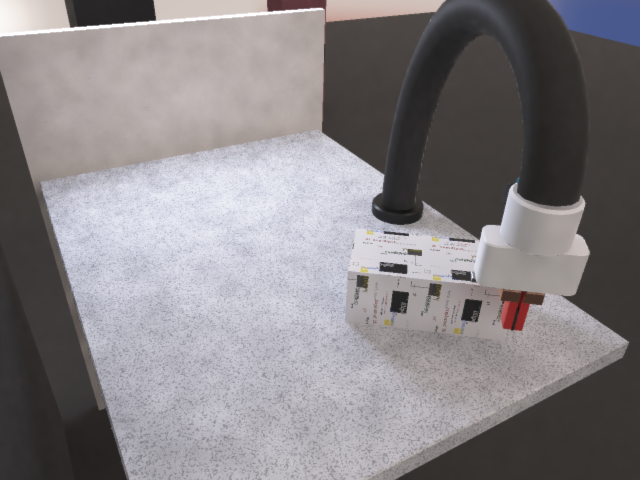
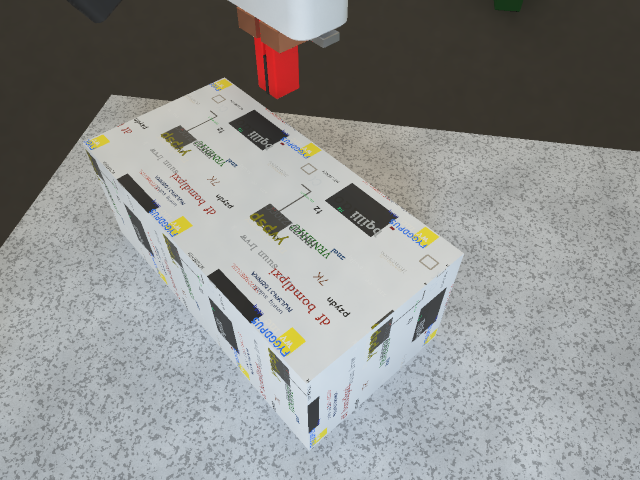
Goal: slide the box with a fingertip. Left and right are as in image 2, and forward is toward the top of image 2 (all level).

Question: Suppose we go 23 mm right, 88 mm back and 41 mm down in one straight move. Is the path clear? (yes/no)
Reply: no
